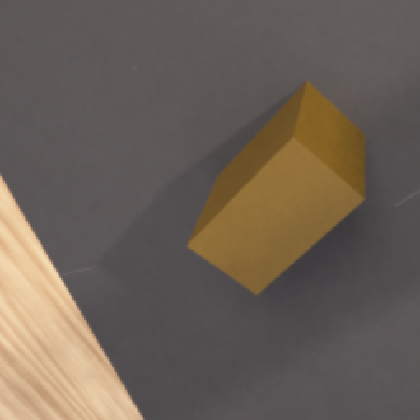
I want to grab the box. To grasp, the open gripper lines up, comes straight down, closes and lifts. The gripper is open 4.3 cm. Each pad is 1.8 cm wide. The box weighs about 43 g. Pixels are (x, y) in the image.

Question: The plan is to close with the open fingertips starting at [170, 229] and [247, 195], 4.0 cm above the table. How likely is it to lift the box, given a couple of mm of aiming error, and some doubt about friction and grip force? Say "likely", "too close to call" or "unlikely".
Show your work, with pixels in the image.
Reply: Way in: a finger hits the box at [227, 207].
Answer: unlikely
